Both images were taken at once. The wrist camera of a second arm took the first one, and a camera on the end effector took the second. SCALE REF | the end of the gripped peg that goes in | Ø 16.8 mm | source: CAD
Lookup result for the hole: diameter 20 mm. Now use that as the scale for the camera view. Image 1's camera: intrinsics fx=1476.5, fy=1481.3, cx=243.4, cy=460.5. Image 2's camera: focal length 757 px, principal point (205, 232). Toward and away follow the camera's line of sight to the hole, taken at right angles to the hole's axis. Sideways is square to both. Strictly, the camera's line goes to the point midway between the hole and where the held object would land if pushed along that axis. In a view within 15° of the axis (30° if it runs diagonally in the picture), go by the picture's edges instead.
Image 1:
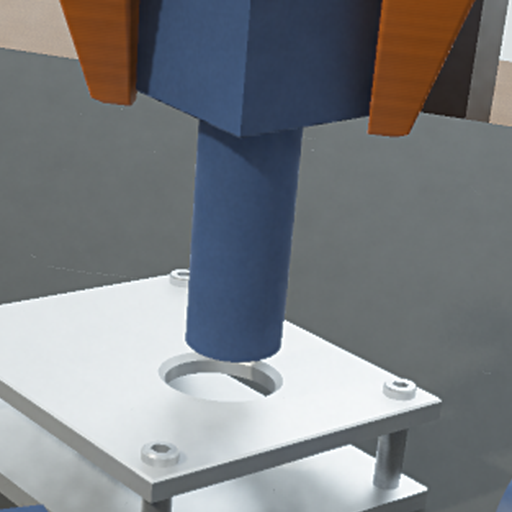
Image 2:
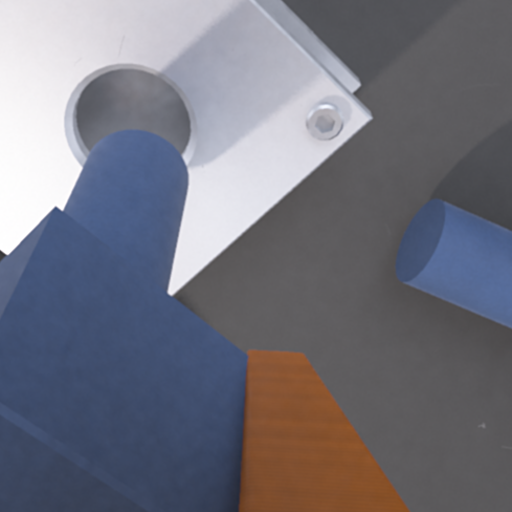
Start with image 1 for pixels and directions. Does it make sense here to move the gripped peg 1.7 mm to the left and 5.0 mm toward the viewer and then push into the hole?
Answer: No. That move goes the wrong way. Tilt the gripped peg's tail end 3° away from the viewer, pivoting on its leading end. Move the gripped peg 1.7 mm to the left and 5.0 mm away from the viewer. Then push it straight in.
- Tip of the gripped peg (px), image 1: (233, 341)
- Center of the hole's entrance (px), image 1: (220, 375)
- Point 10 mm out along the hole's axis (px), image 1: (225, 322)
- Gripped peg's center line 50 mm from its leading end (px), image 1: (257, 50)
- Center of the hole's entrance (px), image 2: (130, 129)
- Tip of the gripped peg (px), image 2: (136, 178)
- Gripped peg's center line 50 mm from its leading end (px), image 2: (62, 404)
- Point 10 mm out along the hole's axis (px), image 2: (120, 152)
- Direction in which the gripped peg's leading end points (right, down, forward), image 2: [0.08, -0.53, 0.85]
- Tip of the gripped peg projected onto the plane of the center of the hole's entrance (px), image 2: (144, 156)
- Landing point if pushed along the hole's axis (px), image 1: (229, 387)
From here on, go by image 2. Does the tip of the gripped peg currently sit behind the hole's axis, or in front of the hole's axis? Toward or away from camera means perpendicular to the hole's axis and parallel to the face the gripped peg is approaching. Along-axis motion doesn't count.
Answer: Behind
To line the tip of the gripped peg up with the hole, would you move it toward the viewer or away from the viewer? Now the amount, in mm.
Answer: Toward, 3.6 mm
